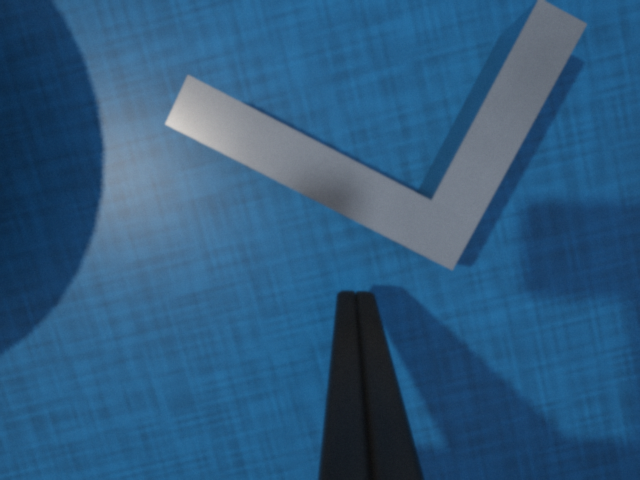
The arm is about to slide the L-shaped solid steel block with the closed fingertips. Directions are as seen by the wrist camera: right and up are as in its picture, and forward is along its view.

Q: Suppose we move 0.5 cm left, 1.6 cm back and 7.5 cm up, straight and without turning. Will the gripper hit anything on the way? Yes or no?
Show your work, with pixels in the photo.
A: Path of the gripper's tip: [355, 294] to [342, 39]
Height above the table: 1.9 cm to 2.9 cm
After 2.2 cm, a finger hits the L-shaped solid steel block at [368, 226].
Answer: Yes

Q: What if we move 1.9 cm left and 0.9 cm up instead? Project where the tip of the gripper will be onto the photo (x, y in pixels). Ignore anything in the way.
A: [296, 266]

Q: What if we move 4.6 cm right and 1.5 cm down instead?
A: [497, 341]

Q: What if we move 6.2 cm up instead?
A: [355, 103]
